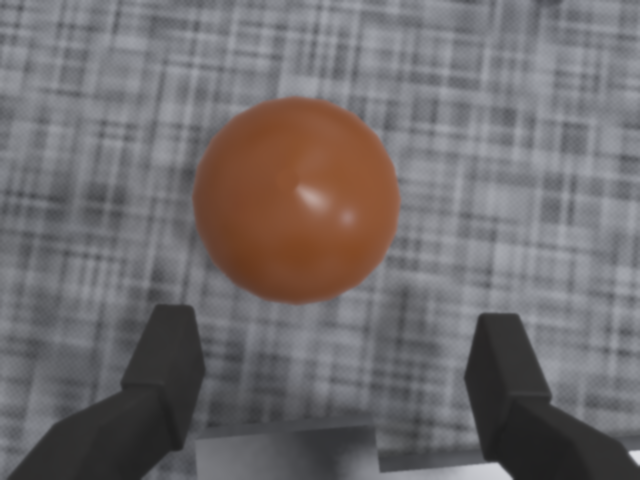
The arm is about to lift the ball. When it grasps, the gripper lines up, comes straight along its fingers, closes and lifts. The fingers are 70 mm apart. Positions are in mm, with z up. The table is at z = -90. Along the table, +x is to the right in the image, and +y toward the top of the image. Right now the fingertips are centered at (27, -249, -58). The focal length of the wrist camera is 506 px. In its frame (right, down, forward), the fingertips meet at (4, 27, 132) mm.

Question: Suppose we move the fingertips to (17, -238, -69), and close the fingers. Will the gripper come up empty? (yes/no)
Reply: yes

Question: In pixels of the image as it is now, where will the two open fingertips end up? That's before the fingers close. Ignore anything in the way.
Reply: (176, 296) and (423, 303)

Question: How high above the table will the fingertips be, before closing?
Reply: 21 mm

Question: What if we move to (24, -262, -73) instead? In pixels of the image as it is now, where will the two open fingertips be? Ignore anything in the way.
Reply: (204, 380) and (448, 387)

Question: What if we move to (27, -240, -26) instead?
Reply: (159, 309) and (512, 318)

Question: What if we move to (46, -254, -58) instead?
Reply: (275, 359) and (548, 367)
